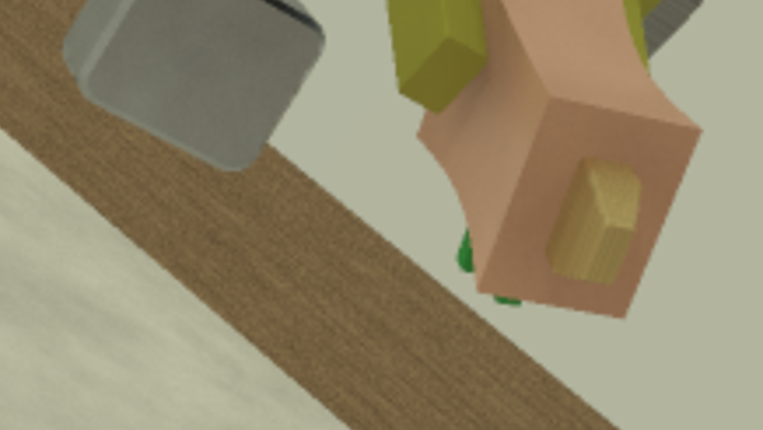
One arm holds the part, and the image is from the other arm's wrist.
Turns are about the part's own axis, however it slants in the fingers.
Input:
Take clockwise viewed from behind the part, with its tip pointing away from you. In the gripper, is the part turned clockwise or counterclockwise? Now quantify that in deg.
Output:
18° clockwise

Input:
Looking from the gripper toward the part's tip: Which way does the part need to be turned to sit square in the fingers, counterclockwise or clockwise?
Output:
Counterclockwise

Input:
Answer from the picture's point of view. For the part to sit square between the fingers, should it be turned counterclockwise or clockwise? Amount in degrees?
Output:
18° clockwise
